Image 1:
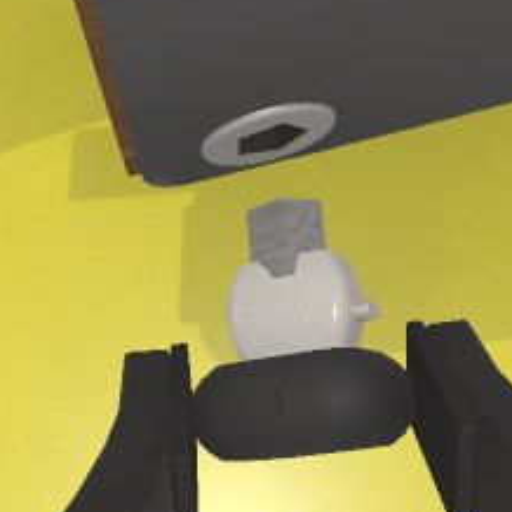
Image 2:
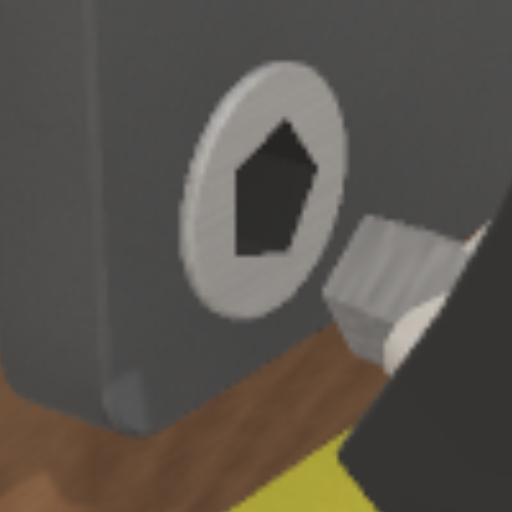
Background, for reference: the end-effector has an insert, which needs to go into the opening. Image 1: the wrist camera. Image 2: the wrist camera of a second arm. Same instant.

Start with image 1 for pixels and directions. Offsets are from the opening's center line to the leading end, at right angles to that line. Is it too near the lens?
No
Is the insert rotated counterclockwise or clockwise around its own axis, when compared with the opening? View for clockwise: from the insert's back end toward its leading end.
Counterclockwise
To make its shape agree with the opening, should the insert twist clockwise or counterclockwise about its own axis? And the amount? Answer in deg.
27 degrees clockwise
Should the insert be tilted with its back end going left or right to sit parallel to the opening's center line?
Right
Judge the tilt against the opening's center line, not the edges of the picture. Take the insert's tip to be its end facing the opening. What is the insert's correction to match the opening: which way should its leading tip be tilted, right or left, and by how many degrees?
Left, 9 degrees
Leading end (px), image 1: (284, 207)
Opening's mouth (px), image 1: (269, 139)
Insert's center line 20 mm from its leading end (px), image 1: (298, 341)
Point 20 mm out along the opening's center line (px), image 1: (306, 269)
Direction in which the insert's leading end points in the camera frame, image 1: [-0.07, -0.93, 0.36]
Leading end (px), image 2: (372, 279)
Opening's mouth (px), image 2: (273, 193)
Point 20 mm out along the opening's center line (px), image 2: (495, 254)
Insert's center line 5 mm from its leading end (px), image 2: (421, 299)
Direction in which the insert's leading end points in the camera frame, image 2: [-0.68, -0.26, 0.68]
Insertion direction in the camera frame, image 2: [-0.79, -0.20, 0.57]
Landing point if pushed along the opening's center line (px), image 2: (273, 250)
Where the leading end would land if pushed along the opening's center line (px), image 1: (268, 150)
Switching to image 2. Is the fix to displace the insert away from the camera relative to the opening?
No
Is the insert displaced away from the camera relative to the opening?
Yes
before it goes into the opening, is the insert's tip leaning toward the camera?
no
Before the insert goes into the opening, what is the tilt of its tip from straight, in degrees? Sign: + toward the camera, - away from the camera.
-8°
